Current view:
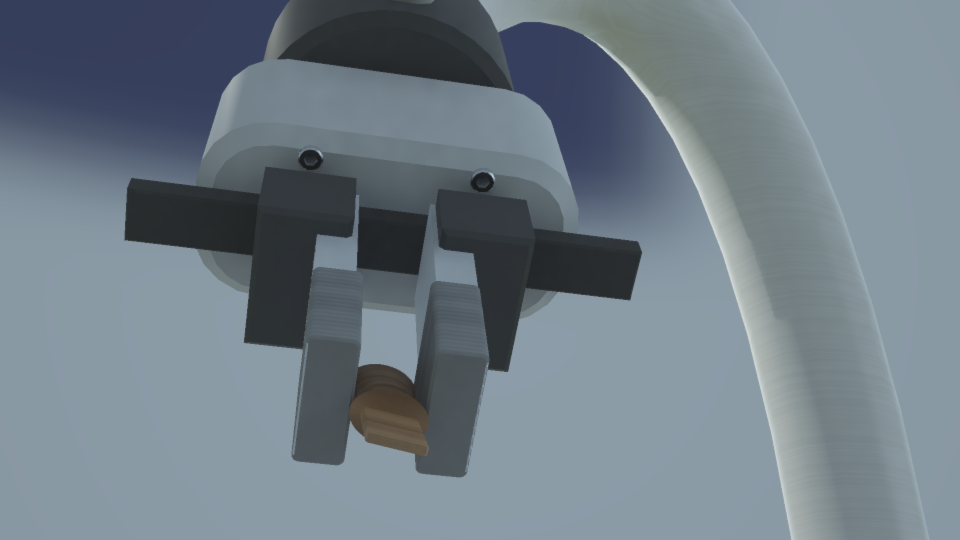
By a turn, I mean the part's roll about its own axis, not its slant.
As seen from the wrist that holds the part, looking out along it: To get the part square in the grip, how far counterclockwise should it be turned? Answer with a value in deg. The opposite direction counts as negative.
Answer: -7.8

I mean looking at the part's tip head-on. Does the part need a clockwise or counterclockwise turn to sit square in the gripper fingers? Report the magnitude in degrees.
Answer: Counterclockwise, 7.8°

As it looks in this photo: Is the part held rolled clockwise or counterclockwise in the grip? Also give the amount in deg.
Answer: Clockwise, 7.8°

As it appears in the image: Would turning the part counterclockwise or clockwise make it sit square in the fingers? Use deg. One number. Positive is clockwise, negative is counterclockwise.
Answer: -7.8
